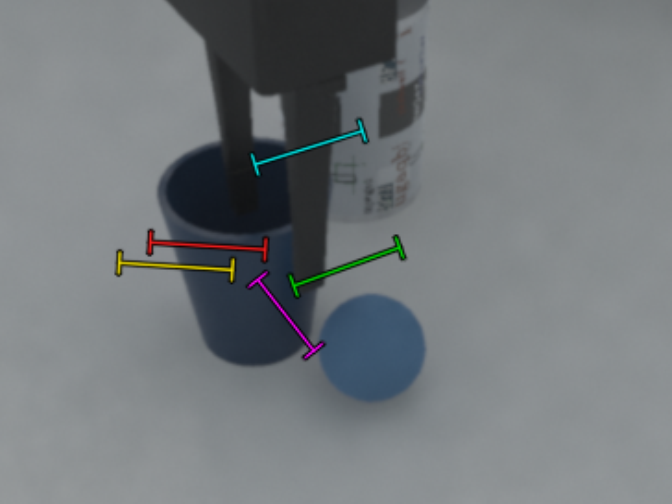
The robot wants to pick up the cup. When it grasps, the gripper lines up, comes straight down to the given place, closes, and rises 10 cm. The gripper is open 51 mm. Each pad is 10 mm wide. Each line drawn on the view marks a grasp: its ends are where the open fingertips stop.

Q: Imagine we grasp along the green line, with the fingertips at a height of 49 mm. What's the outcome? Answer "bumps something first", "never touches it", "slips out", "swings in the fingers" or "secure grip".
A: bumps something first
